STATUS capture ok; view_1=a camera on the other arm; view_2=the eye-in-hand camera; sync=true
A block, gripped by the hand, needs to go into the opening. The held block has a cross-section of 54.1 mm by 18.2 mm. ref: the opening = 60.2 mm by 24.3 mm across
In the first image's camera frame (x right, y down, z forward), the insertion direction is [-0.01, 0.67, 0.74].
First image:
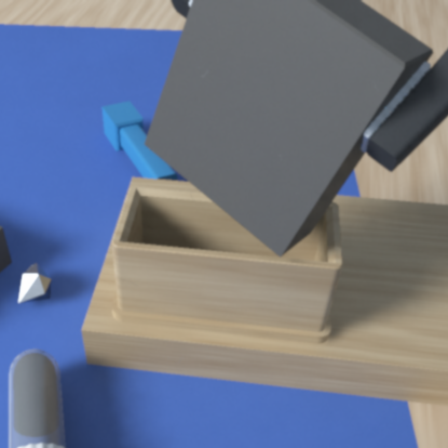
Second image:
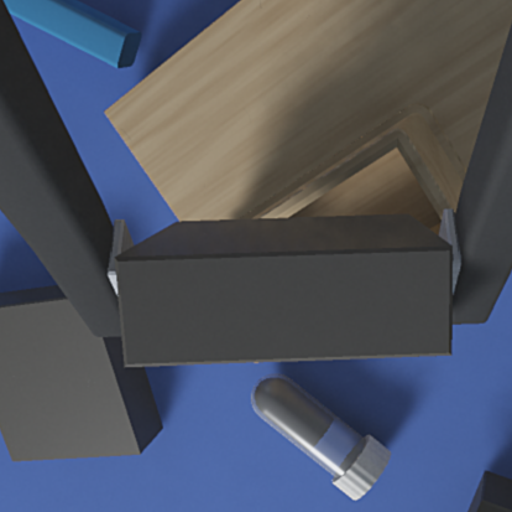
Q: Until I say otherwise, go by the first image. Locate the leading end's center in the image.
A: (226, 190)
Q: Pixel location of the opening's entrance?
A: (229, 222)
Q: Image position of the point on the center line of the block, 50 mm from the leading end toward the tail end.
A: (305, 32)
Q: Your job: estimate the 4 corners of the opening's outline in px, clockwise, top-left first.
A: (140, 191), (326, 207), (329, 258), (125, 238)
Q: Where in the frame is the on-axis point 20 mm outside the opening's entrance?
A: (234, 166)
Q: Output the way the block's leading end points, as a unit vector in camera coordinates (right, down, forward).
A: [-0.32, 0.59, 0.74]
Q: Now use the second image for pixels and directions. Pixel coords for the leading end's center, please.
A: (294, 255)
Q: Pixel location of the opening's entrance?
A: (320, 256)
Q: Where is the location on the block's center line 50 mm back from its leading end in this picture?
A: (288, 296)
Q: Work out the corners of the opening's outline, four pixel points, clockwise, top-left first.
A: (202, 272), (395, 148), (450, 238), (255, 348)
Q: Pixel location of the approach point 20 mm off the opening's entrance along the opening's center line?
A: (297, 282)
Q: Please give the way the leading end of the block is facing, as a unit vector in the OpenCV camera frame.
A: [-0.03, -0.22, 0.97]
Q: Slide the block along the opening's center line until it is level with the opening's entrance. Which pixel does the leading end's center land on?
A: (304, 245)
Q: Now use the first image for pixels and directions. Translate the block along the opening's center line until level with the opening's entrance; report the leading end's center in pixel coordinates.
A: (224, 213)
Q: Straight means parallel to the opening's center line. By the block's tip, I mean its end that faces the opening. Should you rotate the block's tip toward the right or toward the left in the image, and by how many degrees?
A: Toward the right, 18.3°
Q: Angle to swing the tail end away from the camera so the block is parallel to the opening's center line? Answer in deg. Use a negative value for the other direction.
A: 1.4
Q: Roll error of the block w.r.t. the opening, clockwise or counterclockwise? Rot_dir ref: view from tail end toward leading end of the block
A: clockwise
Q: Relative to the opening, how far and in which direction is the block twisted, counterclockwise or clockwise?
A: It's twisted 31.6° clockwise.
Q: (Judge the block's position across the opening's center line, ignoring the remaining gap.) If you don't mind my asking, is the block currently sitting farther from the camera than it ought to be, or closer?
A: farther
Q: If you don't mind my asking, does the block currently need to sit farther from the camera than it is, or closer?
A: closer
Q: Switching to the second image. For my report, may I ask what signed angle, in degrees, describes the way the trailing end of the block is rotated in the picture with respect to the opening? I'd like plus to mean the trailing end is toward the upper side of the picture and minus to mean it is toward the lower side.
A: +9.6°
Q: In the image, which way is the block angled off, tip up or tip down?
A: Tip down
